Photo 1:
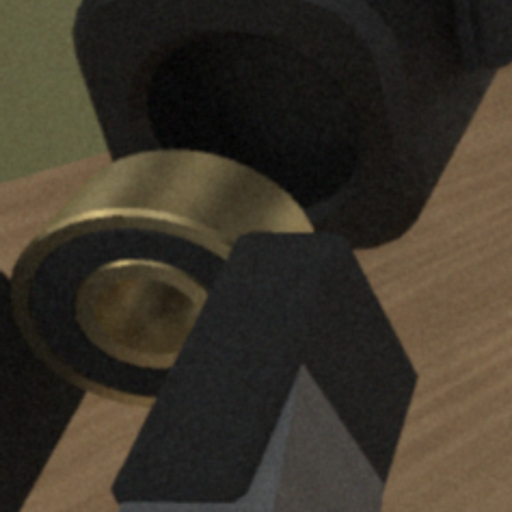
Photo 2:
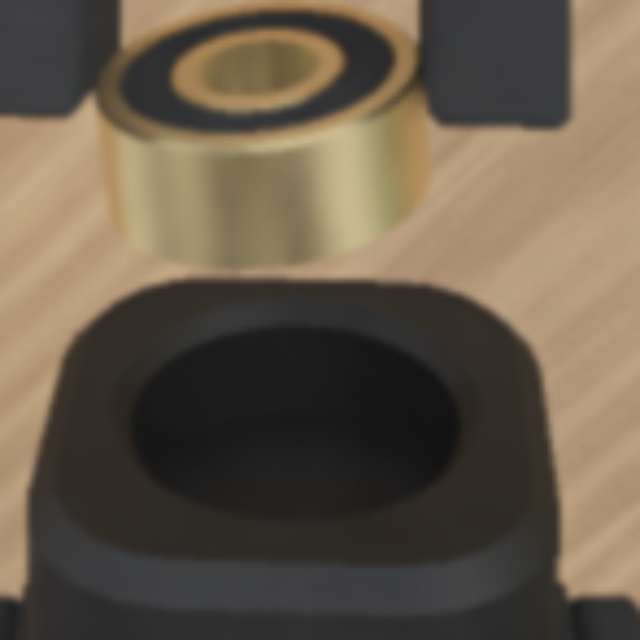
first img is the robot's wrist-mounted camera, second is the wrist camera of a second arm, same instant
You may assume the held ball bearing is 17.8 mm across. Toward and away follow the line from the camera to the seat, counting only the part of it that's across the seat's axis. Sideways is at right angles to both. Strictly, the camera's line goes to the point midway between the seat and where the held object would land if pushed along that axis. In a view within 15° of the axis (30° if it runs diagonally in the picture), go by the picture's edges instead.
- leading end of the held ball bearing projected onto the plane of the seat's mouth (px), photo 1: (272, 155)
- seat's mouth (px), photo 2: (295, 400)
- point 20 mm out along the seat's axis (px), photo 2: (297, 55)
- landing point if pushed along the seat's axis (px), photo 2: (268, 376)
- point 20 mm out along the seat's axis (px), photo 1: (91, 312)
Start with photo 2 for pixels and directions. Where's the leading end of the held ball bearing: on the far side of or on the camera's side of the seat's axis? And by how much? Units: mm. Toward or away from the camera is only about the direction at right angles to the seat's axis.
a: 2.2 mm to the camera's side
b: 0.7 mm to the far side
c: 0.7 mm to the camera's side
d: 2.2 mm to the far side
d
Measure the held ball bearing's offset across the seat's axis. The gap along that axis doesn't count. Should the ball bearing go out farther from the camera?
No
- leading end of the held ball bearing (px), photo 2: (269, 181)
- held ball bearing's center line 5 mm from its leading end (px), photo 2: (260, 96)
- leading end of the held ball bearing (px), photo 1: (195, 250)
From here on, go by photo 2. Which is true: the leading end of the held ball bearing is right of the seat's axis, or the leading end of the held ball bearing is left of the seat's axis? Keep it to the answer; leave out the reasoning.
left
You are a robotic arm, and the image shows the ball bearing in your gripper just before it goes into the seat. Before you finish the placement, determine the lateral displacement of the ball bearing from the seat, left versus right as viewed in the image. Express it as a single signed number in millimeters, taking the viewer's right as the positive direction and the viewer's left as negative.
-1.5 mm
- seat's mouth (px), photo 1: (248, 134)
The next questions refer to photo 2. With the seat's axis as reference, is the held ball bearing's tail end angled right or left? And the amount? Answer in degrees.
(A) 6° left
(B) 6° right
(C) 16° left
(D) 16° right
A
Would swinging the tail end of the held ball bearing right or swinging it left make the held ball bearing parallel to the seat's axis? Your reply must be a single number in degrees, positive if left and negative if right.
-6
